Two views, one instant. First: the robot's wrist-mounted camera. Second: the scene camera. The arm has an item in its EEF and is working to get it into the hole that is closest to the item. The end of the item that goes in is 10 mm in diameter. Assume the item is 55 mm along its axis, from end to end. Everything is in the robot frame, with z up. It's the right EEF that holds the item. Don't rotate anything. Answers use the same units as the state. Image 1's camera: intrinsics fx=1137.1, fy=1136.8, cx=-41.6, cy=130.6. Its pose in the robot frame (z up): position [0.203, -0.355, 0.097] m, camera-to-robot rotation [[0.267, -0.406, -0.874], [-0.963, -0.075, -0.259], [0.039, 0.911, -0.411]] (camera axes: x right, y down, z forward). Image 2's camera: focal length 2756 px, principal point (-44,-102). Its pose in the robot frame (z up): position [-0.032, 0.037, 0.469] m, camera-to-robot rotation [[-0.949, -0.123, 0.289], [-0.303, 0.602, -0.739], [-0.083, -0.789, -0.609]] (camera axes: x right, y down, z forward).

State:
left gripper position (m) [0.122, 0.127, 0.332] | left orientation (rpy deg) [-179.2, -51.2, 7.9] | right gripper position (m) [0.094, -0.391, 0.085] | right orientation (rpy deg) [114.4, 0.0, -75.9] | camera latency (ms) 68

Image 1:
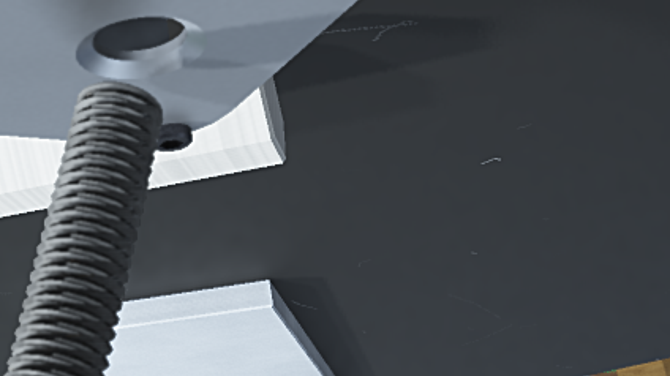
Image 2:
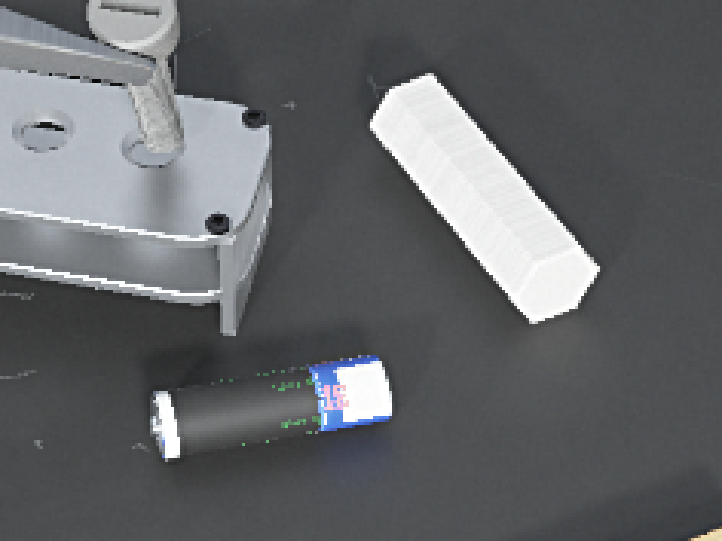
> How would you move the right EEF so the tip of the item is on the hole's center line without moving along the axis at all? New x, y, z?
[0.097, -0.393, 0.085]
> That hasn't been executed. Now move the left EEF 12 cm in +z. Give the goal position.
[0.122, 0.127, 0.452]
